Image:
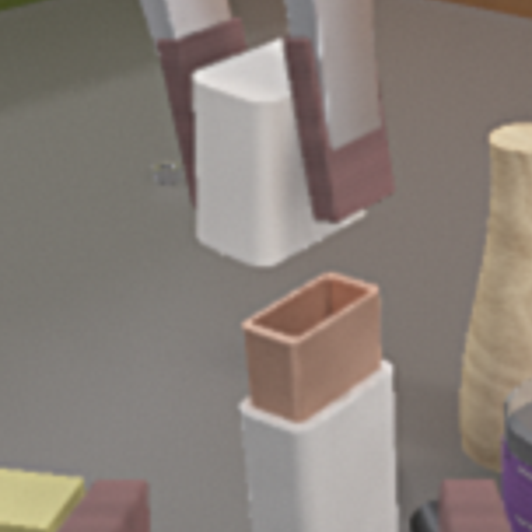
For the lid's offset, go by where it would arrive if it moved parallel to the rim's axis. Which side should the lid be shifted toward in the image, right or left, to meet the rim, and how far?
Right, 4.8 mm
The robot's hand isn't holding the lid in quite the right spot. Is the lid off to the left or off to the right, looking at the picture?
It's off to the left.
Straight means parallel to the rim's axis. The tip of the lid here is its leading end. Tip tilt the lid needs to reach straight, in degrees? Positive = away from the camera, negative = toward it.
-4.2°
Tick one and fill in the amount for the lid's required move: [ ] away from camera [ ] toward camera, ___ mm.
Away from camera, 4.9 mm
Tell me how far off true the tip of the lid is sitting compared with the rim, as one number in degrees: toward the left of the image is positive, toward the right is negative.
4.6°
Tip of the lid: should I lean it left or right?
Right.
